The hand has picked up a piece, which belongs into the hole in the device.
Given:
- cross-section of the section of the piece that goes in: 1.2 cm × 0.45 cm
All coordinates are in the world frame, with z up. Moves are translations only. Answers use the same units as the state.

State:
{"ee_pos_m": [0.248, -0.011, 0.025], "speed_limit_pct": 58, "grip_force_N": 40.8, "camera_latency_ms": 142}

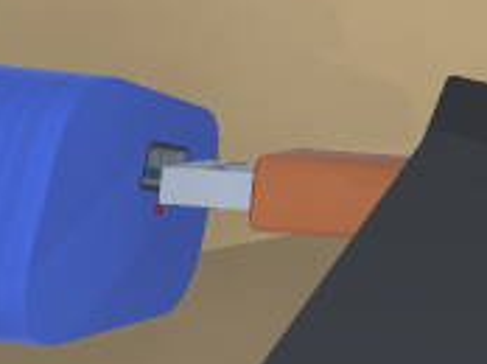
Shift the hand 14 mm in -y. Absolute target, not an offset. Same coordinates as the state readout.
[0.248, -0.025, 0.025]
